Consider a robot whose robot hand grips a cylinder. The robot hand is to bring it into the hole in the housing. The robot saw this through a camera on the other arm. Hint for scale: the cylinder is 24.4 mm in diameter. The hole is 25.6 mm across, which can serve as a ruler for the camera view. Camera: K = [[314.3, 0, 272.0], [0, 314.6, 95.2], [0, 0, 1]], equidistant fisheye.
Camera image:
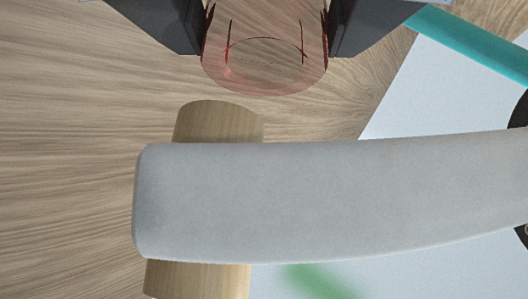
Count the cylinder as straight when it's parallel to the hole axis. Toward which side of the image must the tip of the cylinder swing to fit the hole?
Left
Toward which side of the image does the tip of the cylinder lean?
Right
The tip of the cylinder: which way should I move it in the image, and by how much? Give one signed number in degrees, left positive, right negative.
4°
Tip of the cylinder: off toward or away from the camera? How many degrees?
Away, 4°
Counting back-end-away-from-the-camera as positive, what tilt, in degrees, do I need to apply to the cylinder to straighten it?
4 degrees
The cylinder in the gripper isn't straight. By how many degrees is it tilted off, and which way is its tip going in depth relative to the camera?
4°, tip away from the camera
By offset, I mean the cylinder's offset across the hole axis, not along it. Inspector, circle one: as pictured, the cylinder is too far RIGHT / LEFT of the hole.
Left
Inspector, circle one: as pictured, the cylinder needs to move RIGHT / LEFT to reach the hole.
Right
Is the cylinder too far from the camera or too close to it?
Too close to the camera, by 4 mm.
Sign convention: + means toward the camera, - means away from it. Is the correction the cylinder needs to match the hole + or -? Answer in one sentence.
The correction is -.
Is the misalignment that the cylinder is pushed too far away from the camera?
No
